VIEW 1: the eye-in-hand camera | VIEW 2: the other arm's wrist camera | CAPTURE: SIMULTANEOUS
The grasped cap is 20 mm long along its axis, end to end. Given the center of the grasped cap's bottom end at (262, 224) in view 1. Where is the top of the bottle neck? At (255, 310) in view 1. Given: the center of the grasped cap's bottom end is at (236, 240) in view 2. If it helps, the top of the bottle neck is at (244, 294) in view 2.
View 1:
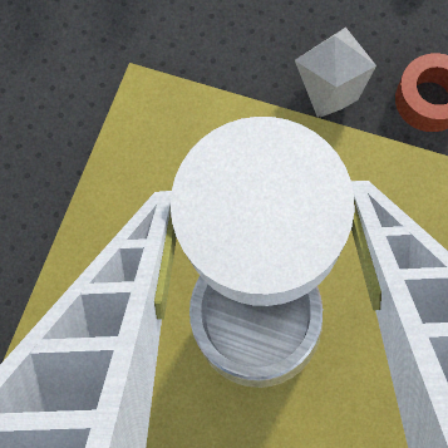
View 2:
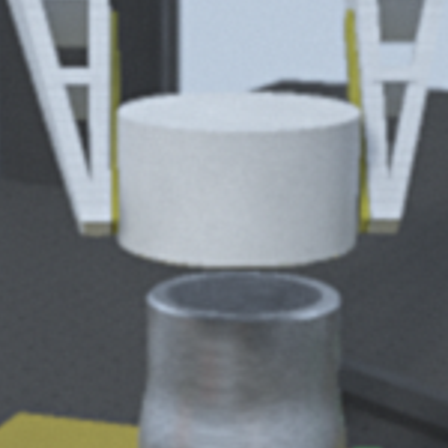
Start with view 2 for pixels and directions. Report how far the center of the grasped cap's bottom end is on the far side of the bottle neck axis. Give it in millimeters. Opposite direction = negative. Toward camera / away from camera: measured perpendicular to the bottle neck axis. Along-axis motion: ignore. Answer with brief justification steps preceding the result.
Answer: Leading end at (236, 240), bottle neck at (244, 294)
Gap along the axis ≈ 13.4 mm
Pushed straight on, it lands at (234, 322)
Its miss has a component of 28.3 px toward the camera
Scale that way ≈ 1.56 px/mm
Offset = 28.3 / 1.56 = 18.1 mm
So: -18.1
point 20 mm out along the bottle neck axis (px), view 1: (253, 300)
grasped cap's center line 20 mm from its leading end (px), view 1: (261, 202)
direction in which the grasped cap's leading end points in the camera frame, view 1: [0.07, 0.30, 0.95]
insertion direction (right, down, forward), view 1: [0.07, 0.30, 0.95]
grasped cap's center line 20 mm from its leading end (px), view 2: (238, 113)
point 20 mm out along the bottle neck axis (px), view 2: (246, 176)
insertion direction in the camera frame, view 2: [0.01, 0.95, 0.32]
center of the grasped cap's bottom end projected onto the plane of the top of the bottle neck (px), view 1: (263, 236)
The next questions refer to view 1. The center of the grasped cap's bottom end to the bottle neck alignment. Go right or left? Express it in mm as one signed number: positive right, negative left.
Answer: -2.2
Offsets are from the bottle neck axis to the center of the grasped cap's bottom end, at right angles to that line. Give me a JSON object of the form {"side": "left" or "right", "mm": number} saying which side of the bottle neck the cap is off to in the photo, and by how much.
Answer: {"side": "right", "mm": 2.2}
